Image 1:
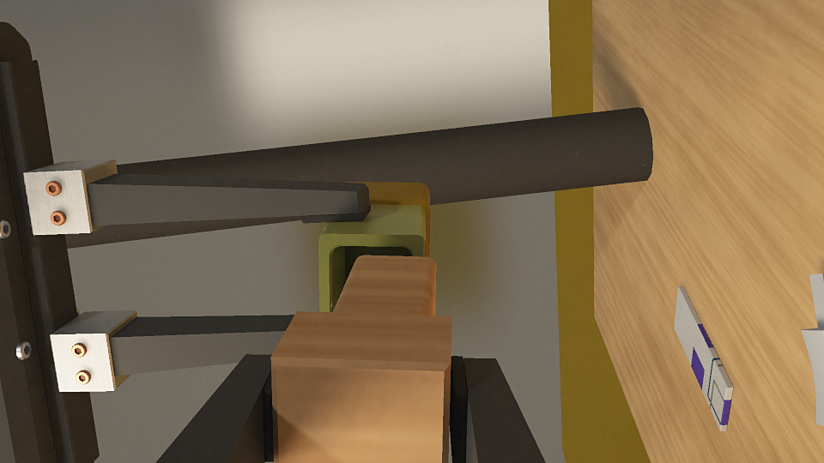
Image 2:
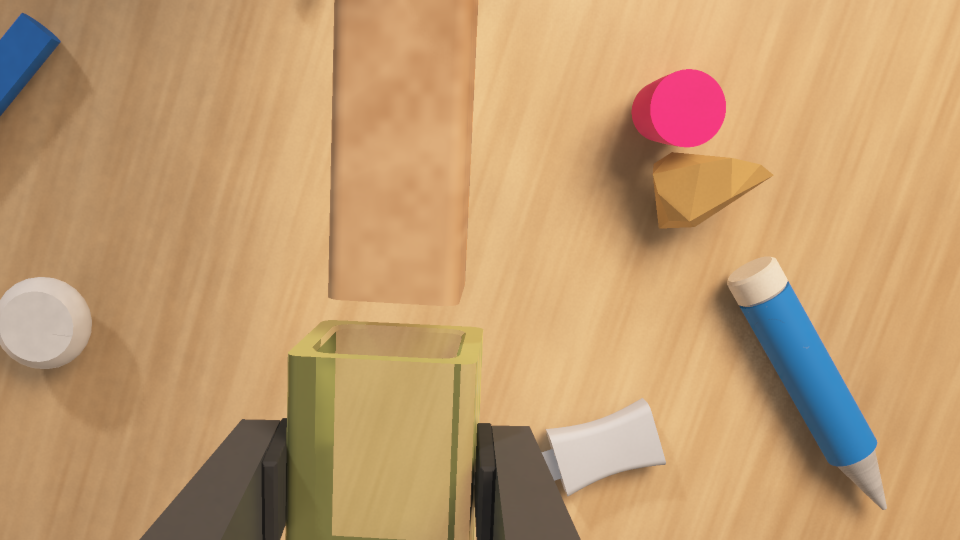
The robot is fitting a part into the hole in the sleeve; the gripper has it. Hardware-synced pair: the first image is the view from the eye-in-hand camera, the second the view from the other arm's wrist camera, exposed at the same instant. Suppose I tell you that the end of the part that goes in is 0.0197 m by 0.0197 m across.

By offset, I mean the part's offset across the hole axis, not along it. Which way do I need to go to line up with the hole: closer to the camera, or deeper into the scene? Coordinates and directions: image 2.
Closer to the camera.
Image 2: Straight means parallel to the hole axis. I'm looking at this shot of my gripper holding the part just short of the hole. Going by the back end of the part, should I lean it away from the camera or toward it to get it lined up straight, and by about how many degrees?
Away from the camera, 2°
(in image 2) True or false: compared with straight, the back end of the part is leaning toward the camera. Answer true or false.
true
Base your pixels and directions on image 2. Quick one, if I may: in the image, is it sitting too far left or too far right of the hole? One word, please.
right
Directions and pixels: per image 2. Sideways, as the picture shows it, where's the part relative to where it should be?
Too far right
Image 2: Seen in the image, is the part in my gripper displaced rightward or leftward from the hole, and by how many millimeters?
Rightward, 1 mm
